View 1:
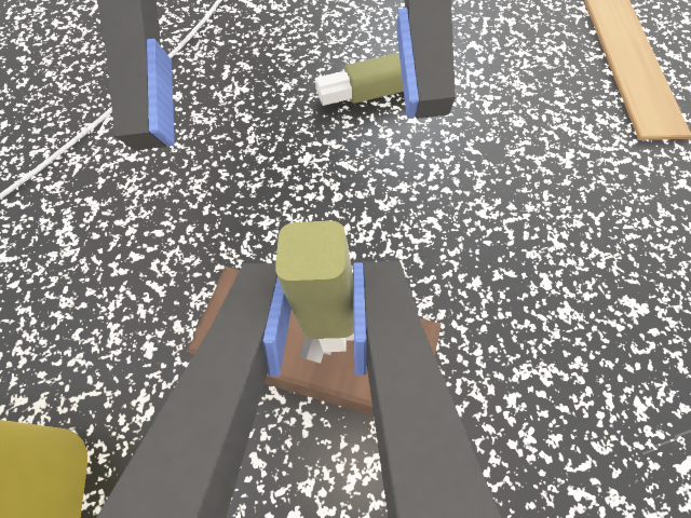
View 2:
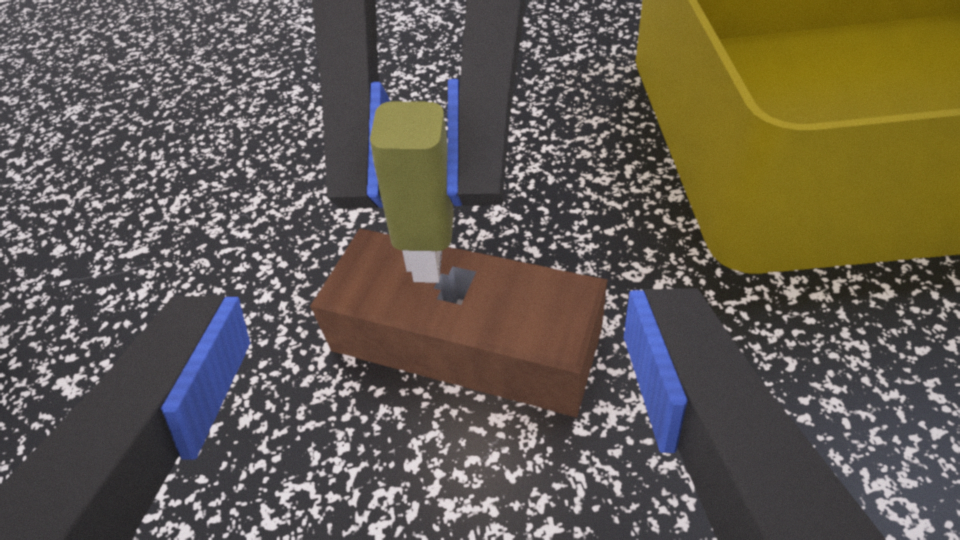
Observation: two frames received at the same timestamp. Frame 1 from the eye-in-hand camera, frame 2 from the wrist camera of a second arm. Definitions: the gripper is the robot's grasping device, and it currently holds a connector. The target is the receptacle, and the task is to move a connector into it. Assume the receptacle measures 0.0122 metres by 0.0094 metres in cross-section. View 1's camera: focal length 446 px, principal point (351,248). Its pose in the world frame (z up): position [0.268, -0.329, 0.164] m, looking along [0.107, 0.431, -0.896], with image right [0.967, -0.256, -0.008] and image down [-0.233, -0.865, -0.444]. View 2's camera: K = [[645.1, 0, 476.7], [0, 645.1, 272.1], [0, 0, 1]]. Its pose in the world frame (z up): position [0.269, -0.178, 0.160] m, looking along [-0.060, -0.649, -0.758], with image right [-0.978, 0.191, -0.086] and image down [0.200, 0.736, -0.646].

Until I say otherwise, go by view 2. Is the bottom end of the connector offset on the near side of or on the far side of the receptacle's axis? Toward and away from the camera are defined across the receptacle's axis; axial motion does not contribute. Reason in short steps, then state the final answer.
View 2: leading end at (428,264), receptacle at (456,285)
View 1: leading end at (335,333), receptacle at (315,341)
Let g be the gap along the axis, d the offset away from view 2's camera, and s the offset to the right in view 2
s ≈ -6.4 mm
In view 2 it looks 6.6 mm out along the axis: 0.64 g + 0.77 d + 0.02 s = 6.6
In view 1 it looks 0.5 mm out along the axis: 0.27 g - 0.96 d + 0.08 s = 0.5
Solving: g = 8.8 mm, d = 1.4 mm
Final answer: Far side
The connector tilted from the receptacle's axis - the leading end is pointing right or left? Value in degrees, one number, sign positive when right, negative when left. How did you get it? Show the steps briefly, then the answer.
Leading end at (428,264)
30 mm back along its center line: (416,187)
If it were straight, that would be at (409,179)
The difference has a component of 5.4 px right
At about 4.39 px/mm, that's 5.4 / 4.39 = 1.2 mm
Its tail end leans asin(1.2 / 30) = 2° that way, so its leading end points left
Final answer: -2
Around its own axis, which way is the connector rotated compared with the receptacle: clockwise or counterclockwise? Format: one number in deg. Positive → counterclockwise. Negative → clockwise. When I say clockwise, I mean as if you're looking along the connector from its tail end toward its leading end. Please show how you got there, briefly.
Across its leading end, its midline runs from (411,264) to (444,265)
Matched to the receptacle, that would run from (413,260) to (443,269)
So it's rolled about 16° counterclockwise
Final answer: 16
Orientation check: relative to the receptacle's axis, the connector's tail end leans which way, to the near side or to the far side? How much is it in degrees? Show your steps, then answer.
If it were straight, the connector would be seen about 42° from end-on
It's seen about 37° from end-on
Its tail end leans 42 - 37 = 5° to the near side, so its leading end points to the far side
Final answer: Near side, 5°
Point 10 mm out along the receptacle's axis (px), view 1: (312,332)
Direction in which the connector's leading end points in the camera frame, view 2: [0.03, 0.58, 0.82]
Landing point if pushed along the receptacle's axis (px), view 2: (433,285)
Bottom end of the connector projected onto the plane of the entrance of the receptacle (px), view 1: (336,340)
